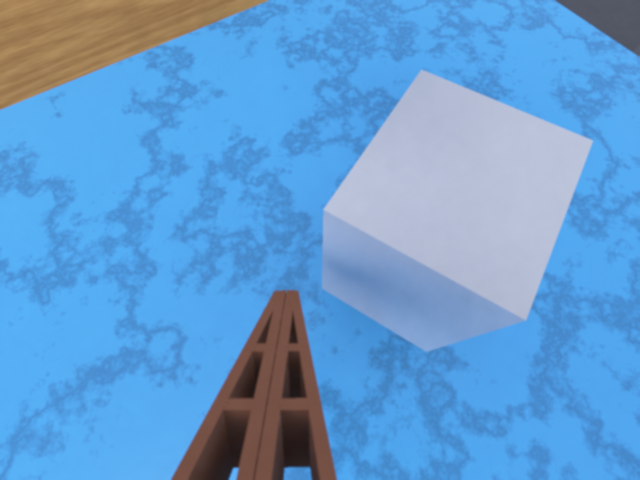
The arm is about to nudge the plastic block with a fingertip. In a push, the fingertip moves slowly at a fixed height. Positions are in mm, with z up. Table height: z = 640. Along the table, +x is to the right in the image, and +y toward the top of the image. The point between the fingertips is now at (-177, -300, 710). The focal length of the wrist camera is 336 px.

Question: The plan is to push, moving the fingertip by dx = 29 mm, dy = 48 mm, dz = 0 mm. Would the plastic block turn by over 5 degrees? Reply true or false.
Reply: true

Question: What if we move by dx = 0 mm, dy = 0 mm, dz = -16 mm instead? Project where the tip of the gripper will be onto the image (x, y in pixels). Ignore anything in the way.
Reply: (291, 319)
